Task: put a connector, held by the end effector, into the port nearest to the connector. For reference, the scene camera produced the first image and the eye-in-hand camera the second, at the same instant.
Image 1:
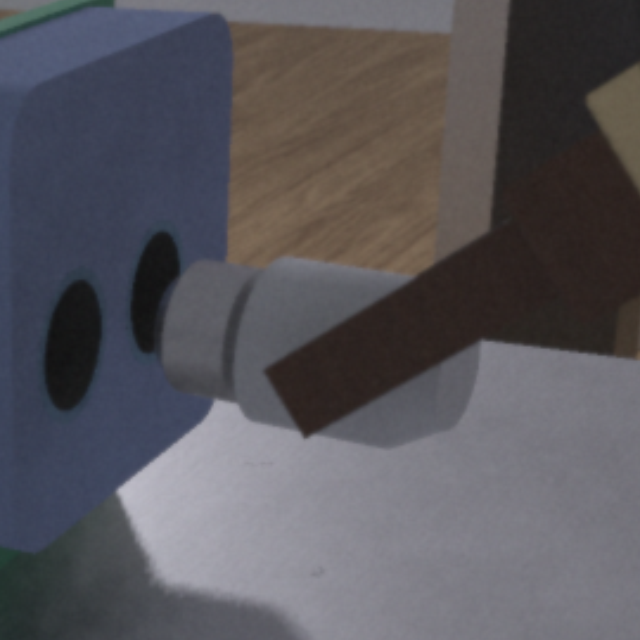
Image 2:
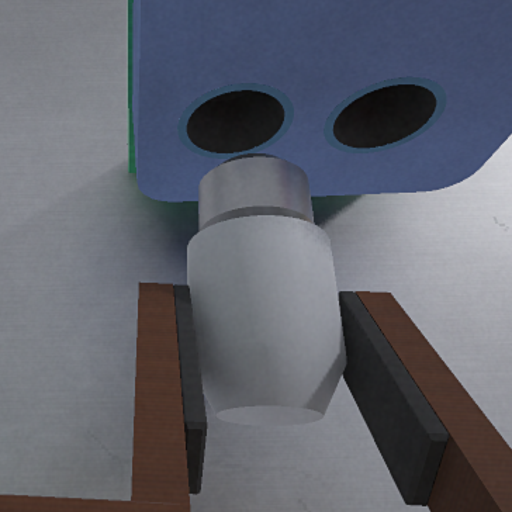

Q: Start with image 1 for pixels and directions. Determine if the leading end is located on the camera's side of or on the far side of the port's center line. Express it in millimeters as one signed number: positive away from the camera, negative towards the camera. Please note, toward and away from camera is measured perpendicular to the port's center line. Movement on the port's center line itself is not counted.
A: -1.9

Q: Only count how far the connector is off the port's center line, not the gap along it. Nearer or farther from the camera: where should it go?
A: farther

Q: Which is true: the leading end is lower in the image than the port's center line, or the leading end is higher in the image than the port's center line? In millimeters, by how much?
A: 4.9 mm higher

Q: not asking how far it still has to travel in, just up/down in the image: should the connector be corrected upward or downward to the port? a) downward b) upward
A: a

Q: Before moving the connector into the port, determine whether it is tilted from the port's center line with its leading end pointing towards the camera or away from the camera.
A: Away

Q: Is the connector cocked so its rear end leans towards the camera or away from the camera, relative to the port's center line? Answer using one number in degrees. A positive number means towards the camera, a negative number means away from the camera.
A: 4

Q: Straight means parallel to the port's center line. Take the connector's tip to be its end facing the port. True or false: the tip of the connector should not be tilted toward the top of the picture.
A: True
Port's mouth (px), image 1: [73, 345]
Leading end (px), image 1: [176, 323]
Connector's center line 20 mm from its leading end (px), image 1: [314, 347]
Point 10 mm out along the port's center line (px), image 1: [139, 355]
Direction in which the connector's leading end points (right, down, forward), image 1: [-0.81, -0.23, 0.54]
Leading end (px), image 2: [251, 174]
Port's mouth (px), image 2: [235, 124]
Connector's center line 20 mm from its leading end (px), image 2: [259, 285]
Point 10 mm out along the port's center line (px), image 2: [242, 167]
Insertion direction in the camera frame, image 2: [-0.04, -0.87, 0.49]
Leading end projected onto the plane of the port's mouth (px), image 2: [238, 105]
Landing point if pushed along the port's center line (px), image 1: [72, 309]

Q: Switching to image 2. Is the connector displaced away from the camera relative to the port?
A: No
